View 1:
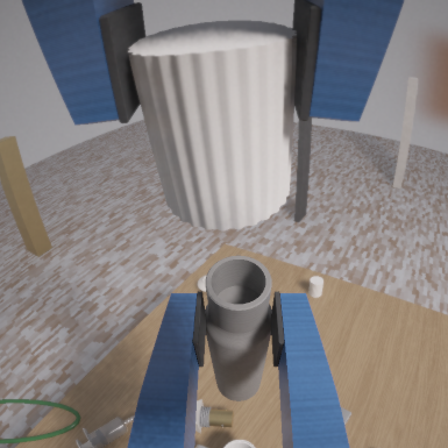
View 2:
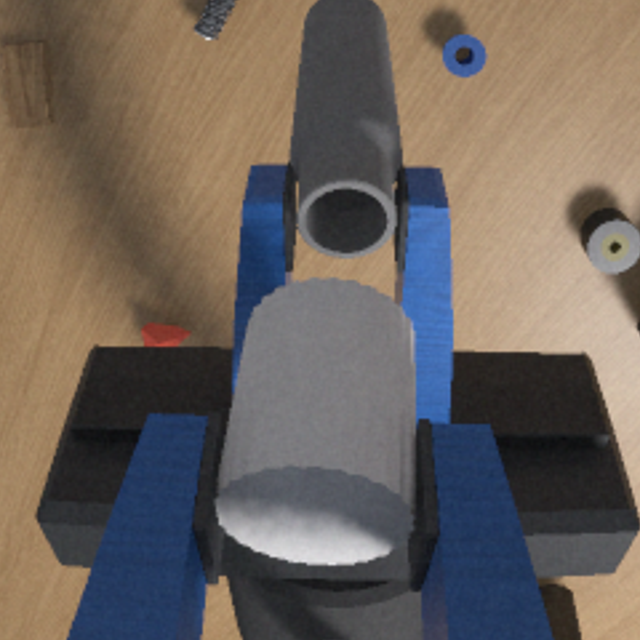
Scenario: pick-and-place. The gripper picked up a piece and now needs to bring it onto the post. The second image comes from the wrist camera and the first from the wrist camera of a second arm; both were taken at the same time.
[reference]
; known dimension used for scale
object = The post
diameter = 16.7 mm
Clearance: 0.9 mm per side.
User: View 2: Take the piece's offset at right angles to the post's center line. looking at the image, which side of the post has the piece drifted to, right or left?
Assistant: left

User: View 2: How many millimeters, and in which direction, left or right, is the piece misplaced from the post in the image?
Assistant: 2.1 mm, left

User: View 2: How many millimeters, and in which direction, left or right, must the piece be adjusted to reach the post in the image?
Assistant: 2.1 mm, right

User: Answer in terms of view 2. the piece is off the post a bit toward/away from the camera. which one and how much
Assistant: toward, 1.6 mm

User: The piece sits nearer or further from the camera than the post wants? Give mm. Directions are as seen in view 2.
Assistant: Nearer, 1.6 mm.

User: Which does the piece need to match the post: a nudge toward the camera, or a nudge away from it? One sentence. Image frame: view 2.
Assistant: It needs a nudge away from the camera.

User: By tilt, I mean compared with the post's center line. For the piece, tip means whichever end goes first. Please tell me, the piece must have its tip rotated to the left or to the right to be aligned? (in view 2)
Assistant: To the left.

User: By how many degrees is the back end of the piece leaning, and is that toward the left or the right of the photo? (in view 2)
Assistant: 3°, toward the left.

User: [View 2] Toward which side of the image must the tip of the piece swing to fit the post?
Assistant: Left
